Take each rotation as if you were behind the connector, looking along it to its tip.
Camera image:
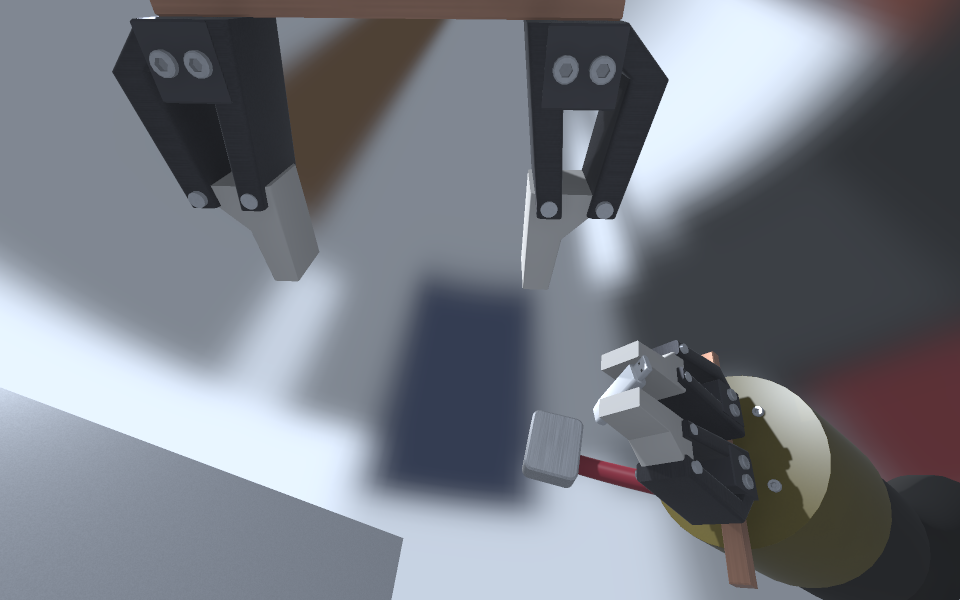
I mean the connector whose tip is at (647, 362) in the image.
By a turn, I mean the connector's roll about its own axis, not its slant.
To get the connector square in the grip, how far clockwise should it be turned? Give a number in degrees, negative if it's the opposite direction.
-6.3
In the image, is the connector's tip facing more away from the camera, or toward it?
Toward
